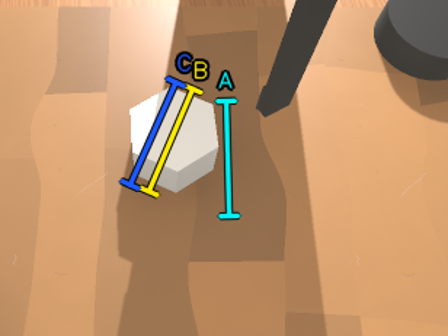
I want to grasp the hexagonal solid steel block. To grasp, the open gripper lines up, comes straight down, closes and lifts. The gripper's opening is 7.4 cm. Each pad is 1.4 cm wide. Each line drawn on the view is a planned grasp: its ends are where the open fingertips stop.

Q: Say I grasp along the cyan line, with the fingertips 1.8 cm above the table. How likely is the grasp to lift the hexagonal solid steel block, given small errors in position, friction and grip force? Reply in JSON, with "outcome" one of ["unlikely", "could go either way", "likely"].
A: {"outcome": "unlikely"}
